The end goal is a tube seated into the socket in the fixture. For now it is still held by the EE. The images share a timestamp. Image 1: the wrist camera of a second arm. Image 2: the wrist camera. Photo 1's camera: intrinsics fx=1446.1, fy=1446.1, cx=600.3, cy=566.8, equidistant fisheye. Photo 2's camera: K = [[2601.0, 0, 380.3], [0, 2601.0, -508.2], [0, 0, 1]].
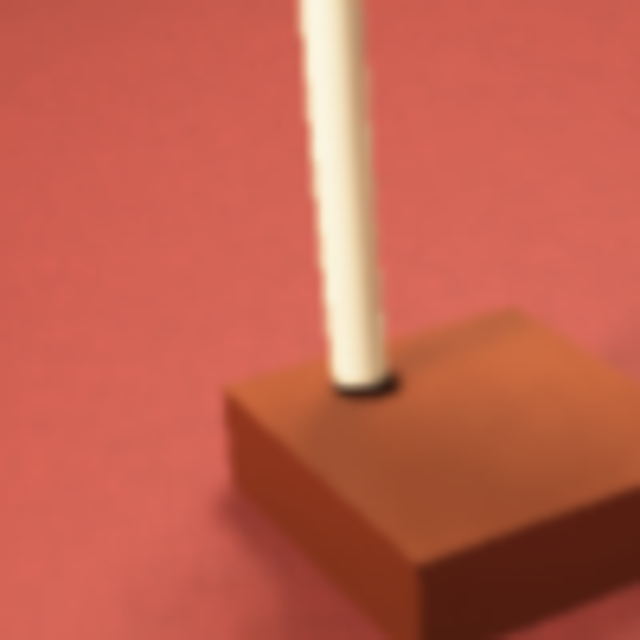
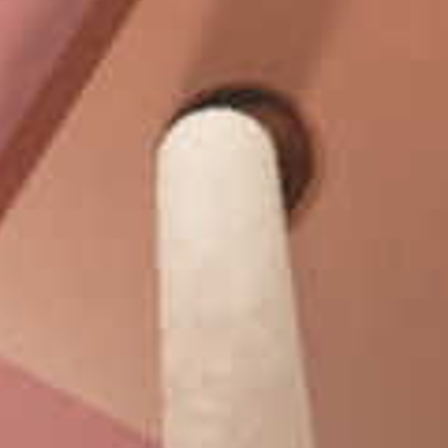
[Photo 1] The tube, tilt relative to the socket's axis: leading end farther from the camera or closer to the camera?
Farther
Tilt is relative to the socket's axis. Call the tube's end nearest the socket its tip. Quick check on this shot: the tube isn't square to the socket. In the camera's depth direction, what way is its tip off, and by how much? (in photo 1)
Away from the camera, 5°
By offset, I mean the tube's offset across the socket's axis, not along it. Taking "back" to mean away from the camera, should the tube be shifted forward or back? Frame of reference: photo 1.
forward
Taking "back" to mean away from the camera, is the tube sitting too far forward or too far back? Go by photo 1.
too far back
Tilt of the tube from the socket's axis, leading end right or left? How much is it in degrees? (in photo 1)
3° right
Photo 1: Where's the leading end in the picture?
x=360, y=371
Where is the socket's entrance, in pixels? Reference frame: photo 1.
x=368, y=382
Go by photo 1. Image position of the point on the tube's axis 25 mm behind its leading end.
x=351, y=260
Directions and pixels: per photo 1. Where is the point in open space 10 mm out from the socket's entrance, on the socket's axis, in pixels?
x=367, y=337
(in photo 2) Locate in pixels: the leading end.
x=216, y=165
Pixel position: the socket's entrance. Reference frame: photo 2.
x=240, y=165
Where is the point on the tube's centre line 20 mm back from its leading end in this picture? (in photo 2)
x=225, y=279
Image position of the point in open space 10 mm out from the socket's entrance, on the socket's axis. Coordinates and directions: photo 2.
x=245, y=208
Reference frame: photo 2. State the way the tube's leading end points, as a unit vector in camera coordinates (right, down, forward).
[-0.10, -0.20, 0.97]
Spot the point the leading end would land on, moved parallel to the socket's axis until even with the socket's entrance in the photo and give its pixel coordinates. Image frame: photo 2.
x=215, y=157
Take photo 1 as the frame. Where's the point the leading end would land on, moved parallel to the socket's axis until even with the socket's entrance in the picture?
x=360, y=379
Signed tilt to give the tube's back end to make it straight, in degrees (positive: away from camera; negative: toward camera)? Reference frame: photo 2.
-6°
